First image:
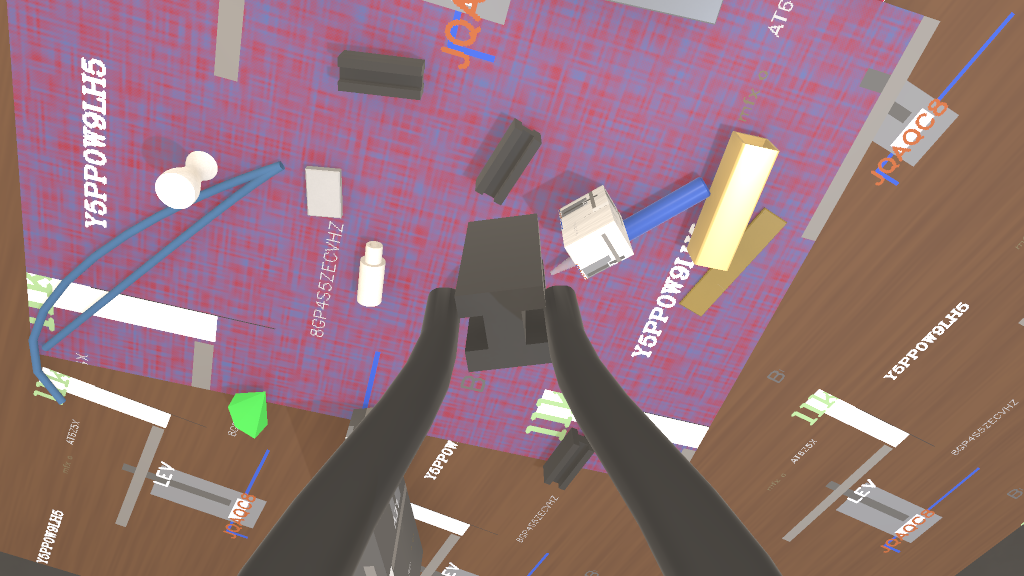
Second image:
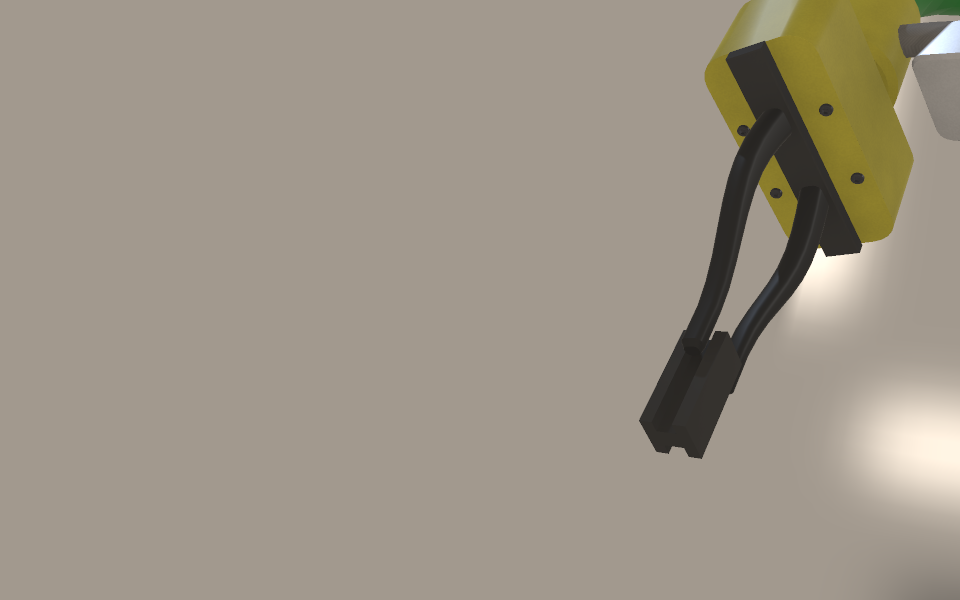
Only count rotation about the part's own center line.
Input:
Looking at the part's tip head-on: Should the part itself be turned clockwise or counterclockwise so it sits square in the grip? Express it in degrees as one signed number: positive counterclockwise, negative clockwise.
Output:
+7.0
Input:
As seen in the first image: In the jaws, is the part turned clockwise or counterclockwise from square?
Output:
counterclockwise
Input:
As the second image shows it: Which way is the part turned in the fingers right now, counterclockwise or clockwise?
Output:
clockwise
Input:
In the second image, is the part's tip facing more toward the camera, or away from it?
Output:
toward
